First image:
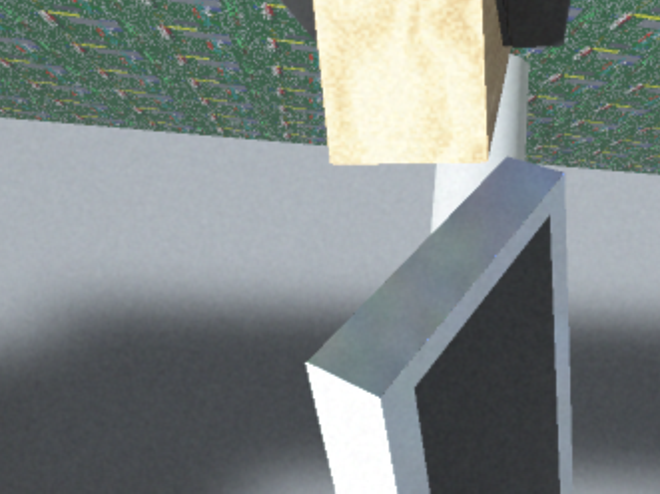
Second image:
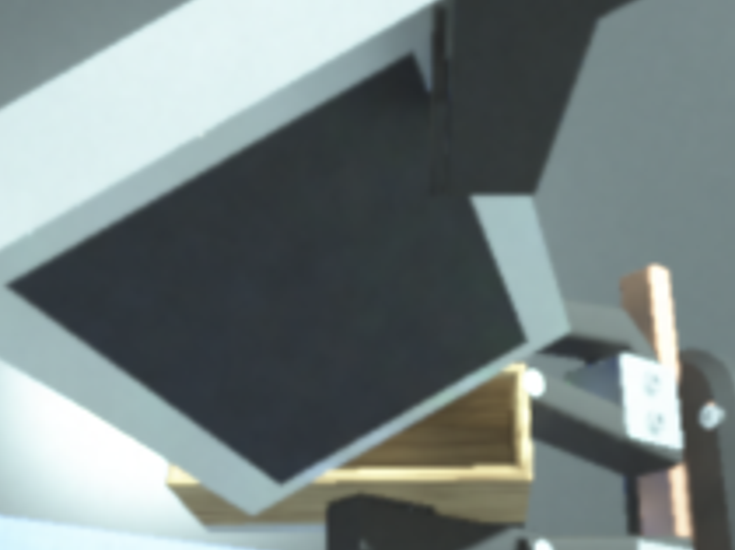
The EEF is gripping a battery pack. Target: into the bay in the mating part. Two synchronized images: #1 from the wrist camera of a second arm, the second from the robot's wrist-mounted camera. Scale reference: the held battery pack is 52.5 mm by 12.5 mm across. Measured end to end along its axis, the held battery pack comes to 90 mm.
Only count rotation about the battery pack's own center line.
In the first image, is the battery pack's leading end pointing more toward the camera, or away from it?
Toward
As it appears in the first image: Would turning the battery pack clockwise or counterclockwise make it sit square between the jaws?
Counterclockwise
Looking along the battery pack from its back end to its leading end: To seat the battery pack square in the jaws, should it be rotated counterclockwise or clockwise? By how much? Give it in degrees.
Clockwise, 27 deg
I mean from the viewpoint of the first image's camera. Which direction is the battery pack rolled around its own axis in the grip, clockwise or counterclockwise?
Clockwise
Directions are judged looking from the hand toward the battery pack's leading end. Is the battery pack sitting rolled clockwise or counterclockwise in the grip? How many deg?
Counterclockwise, 27 deg
